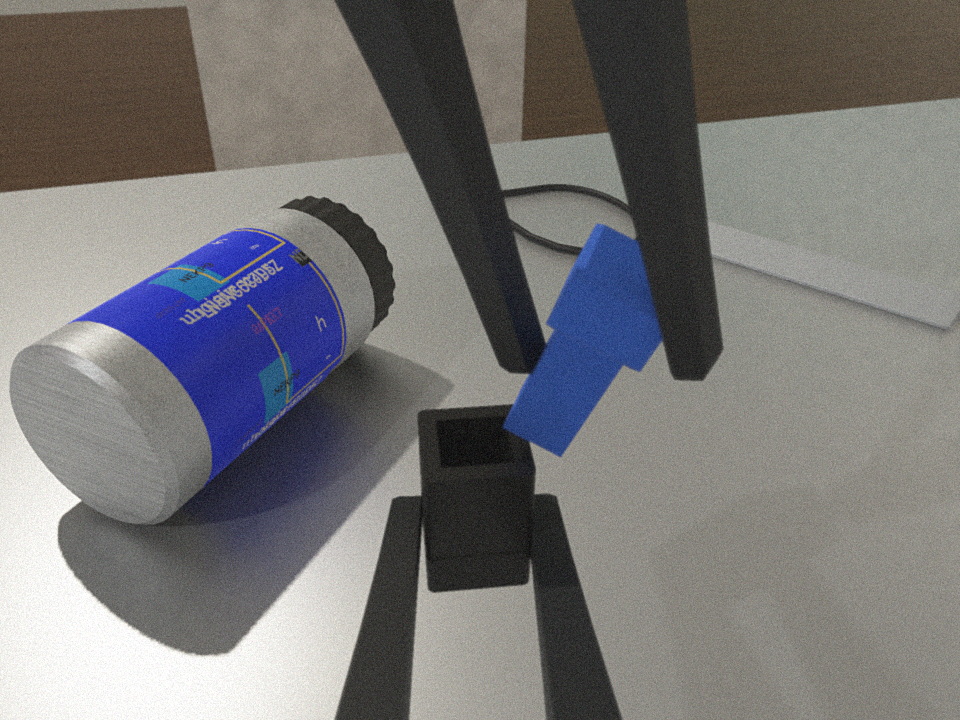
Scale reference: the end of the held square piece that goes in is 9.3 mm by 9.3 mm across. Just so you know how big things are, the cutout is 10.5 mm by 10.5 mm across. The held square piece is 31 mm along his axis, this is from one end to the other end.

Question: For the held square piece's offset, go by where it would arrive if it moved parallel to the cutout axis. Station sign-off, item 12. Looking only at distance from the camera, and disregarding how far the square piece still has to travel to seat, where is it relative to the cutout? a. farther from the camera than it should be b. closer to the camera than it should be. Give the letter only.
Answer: a
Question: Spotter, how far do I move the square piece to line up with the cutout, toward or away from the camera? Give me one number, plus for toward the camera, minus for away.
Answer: +2.4 mm
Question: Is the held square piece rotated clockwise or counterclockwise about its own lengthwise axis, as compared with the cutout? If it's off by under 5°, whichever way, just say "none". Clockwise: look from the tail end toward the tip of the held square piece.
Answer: clockwise
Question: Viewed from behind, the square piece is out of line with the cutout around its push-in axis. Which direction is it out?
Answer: Clockwise
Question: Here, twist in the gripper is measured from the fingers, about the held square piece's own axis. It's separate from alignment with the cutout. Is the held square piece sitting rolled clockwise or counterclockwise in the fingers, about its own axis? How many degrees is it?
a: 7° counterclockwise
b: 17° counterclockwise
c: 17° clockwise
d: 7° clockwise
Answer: b
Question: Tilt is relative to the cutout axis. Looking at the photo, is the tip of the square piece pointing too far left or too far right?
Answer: It's pointing too far left.
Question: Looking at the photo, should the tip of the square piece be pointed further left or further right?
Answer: It should be pointed further right.
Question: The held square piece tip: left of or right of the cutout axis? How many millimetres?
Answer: right, 9.5 mm
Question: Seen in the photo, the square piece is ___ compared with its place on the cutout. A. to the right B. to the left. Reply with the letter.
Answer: A
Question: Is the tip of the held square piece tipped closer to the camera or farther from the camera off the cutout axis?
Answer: farther
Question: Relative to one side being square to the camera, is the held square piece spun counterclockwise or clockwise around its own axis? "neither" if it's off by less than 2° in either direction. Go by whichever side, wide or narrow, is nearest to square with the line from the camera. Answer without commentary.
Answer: counterclockwise
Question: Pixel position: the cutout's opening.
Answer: (474, 440)
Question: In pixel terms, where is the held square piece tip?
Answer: (540, 422)
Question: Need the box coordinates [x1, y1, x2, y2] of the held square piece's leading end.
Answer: [502, 388, 575, 458]
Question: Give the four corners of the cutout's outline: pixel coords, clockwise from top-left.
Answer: (435, 420), (505, 415), (515, 462), (440, 468)
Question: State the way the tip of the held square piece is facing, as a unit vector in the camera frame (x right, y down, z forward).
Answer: [-0.32, 0.66, 0.68]
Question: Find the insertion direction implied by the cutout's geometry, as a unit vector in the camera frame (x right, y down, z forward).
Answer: [-0.01, 0.82, 0.58]
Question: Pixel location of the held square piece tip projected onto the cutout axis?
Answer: (474, 430)
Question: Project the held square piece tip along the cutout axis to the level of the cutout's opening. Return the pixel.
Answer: (539, 432)
